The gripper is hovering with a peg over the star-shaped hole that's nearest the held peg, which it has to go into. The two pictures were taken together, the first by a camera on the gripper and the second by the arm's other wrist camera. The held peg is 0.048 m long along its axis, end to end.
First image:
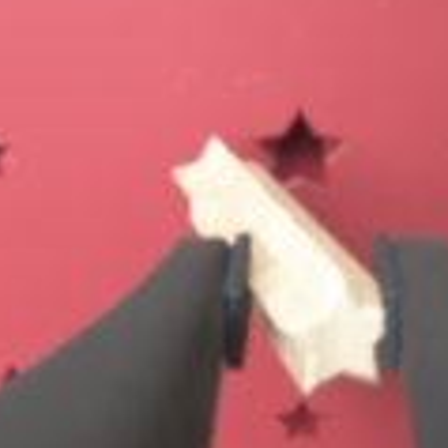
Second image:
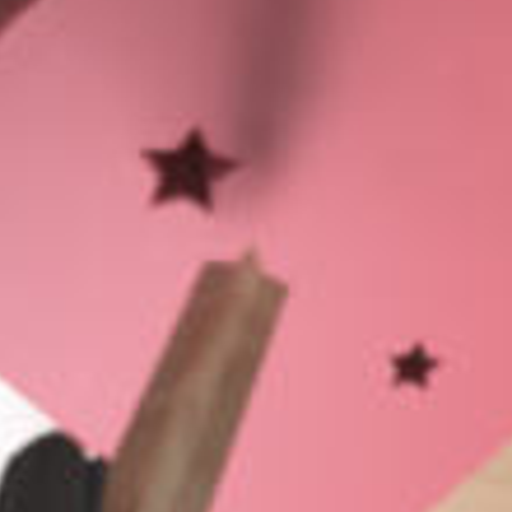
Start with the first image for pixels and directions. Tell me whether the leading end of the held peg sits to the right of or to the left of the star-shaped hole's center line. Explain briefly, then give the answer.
Tip at (215, 179), star-shaped hole at (300, 155)
Gap along the axis ≈ 8.9 mm
Pushed straight in, it lands at (220, 147)
Its miss has a component of 80.2 px to the left
Scale that way ≈ 8.76 px/mm
Offset = 80.2 / 8.76 = 9.2 mm
Answer: left
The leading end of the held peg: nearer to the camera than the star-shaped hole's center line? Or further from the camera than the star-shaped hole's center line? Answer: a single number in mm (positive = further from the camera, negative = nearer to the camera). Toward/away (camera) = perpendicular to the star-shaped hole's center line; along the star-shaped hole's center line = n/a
-0.1
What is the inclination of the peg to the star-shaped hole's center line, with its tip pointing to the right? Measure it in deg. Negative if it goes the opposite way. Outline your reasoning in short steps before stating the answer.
Tip at (215, 179)
30 mm back along its center line: (282, 263)
If it were straight, that would be at (189, 326)
The difference has a component of 86.2 px to the right
At about 11.8 px/mm, that's 86.2 / 11.8 = 7.3 mm
Its tail end leans asin(7.3 / 30) = 14° that way, so its tip points to the left
Answer: -14
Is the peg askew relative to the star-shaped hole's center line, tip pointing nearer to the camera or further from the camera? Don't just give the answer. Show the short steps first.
Tip at (215, 179)
30 mm back along its center line: (282, 263)
If it were straight, that would be at (189, 326)
The difference has a component of 61.8 px nearer to the camera
At about 10.18 px/mm, that's 61.8 / 10.18 = 6.1 mm
Its tail end leans asin(6.1 / 30) = 12° that way, so its tip points further from the camera
Answer: further
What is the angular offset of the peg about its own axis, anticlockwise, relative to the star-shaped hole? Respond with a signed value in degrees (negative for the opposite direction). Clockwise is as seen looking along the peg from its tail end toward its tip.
0
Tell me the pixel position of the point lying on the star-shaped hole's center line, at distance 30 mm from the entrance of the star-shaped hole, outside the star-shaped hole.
(297, 285)
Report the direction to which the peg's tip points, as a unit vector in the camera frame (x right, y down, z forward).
[-0.26, -0.29, 0.92]
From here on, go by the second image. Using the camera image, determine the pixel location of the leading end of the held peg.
(246, 282)
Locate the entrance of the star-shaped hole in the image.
(189, 171)
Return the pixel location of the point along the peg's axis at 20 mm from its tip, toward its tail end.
(192, 413)
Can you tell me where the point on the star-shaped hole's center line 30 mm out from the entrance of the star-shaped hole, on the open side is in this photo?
(200, 373)
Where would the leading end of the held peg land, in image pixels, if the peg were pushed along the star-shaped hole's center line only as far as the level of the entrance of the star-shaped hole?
(240, 228)
